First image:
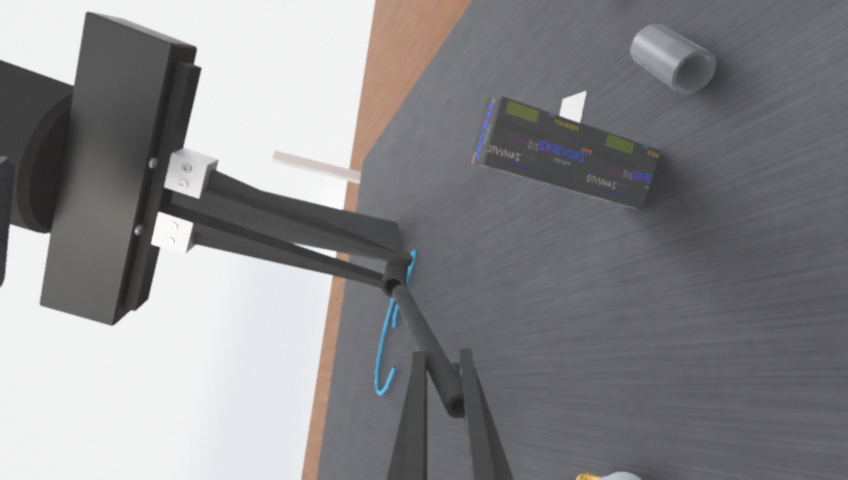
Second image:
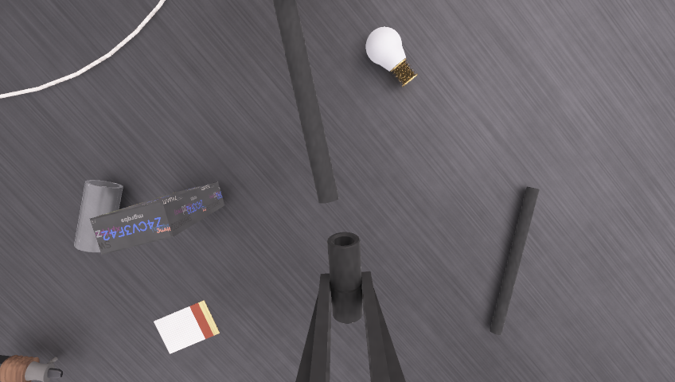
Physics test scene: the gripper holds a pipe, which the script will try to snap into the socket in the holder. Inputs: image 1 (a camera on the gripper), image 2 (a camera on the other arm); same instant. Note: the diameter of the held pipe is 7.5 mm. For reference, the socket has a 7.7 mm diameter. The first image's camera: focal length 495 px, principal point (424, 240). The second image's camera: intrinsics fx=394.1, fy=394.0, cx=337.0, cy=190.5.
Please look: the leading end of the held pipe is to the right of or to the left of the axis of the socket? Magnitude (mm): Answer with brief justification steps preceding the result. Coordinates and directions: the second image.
Tip at (328, 200), socket at (343, 239)
Gap along the axis ≈ 14.8 mm
Pushed straight in, it lands at (331, 236)
Its miss has a component of 12.0 px left
Scale that way ≈ 2.69 px/mm
Offset = 12.0 / 2.69 = 4.5 mm
Final answer: Left, 4.5 mm
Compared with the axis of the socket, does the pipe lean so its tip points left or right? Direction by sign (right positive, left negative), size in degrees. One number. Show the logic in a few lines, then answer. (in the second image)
Tip at (328, 200)
50 mm back along its center line: (297, 58)
If it were straight, that would be at (318, 53)
The difference has a component of 23.0 px left
At about 3.08 px/mm, that's 23.0 / 3.08 = 7.5 mm
Its rear end leans asin(7.5 / 50) = 9° that way, so its tip points right
Final answer: 9
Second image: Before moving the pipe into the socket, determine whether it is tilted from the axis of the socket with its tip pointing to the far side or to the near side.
Near side
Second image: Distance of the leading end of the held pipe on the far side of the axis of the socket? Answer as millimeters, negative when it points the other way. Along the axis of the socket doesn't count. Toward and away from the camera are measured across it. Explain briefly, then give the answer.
The second image: tip at (328, 200), socket at (343, 239)
The first image: tip at (400, 292), socket at (393, 286)
Let g be the gap along the axis, d the offset away from the second image's camera, and s the offset to the right in the second image
s ≈ -4.5 mm
In the second image it looks 14.3 mm out along the axis: 0.88 g + 0.48 d + 0.01 s = 14.3
In the first image it looks 3.5 mm across the axis (right is positive): 0.99 d - 0.16 s = 3.5
Solving: g = 14.8 mm, d = 2.8 mm
Final answer: 2.8
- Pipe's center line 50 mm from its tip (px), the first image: (423, 336)
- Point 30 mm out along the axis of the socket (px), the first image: (389, 313)
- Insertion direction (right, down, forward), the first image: [0.01, -0.30, 0.95]
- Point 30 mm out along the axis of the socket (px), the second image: (339, 161)
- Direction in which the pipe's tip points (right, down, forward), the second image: [0.21, 0.96, 0.20]
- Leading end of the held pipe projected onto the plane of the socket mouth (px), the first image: (402, 280)
